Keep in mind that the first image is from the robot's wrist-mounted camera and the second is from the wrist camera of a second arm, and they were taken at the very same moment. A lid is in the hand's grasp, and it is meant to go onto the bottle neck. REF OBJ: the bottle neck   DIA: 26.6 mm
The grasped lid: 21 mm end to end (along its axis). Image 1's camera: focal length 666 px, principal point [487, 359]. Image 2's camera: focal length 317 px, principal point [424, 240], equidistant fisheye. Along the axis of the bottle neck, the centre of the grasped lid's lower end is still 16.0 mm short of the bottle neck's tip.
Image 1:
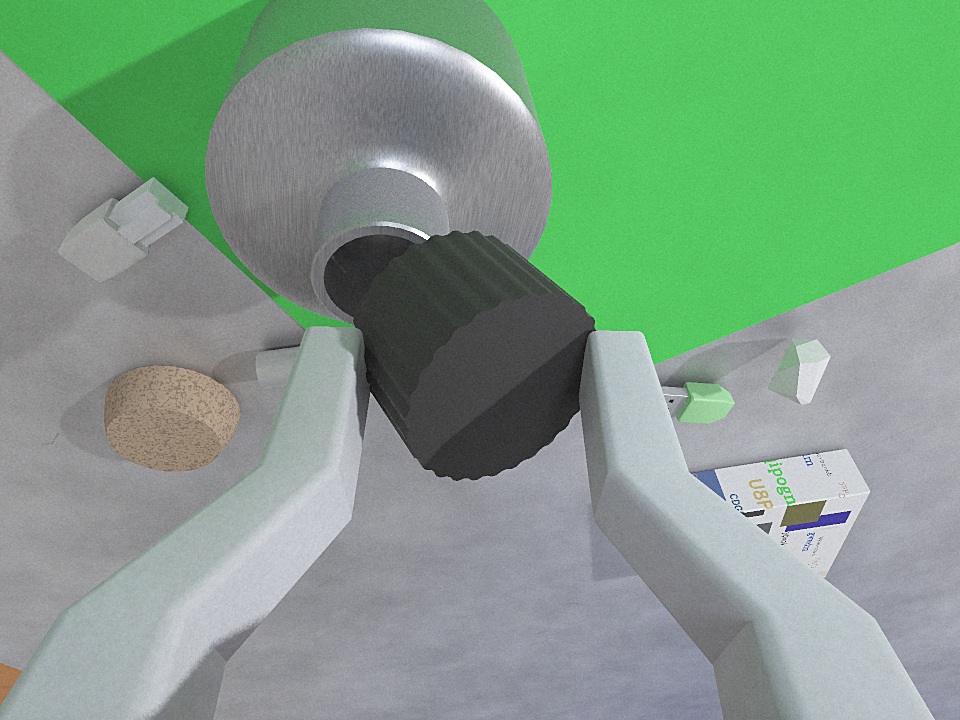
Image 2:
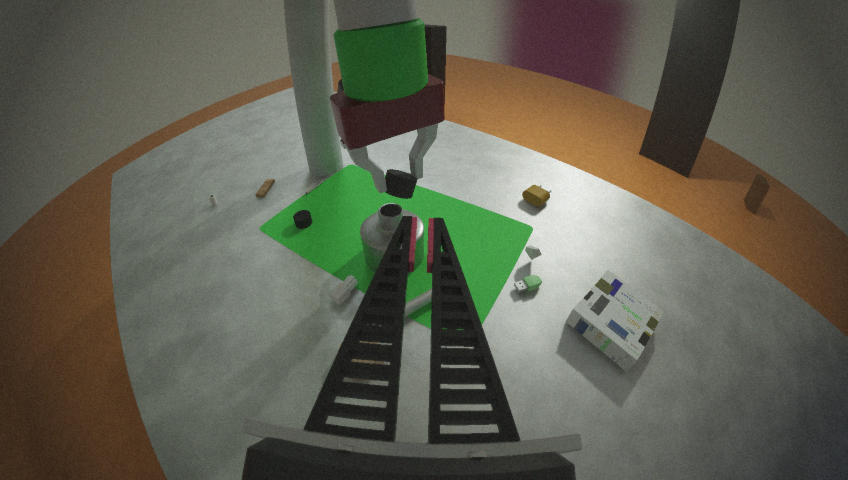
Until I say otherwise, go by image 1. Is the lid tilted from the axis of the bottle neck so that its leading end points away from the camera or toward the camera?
Away
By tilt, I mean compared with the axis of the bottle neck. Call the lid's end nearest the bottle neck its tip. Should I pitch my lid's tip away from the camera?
No.
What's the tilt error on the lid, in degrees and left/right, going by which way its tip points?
24° left
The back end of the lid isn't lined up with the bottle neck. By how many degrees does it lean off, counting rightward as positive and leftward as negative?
+24°
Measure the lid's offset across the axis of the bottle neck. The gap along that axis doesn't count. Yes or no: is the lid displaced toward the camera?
Yes
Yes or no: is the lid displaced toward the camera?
Yes
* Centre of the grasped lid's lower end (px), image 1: [445, 322]
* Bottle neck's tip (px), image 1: [383, 282]
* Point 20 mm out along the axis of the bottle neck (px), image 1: [381, 359]
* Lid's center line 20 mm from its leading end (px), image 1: [506, 390]
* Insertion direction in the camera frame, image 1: [-0.09, -0.73, 0.68]
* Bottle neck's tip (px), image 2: [390, 209]
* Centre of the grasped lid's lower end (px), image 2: [397, 192]
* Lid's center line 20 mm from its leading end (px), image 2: [402, 175]
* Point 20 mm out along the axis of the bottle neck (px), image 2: [388, 194]
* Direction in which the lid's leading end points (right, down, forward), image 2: [-0.29, 0.88, 0.37]
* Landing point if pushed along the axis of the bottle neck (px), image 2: [397, 205]
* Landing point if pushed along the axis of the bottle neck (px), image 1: [441, 262]
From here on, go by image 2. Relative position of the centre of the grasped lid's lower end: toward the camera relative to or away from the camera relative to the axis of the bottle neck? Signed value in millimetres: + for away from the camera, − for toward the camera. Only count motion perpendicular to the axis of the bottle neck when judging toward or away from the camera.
8
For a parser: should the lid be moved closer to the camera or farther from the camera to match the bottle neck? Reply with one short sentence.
It should be moved closer to the camera.
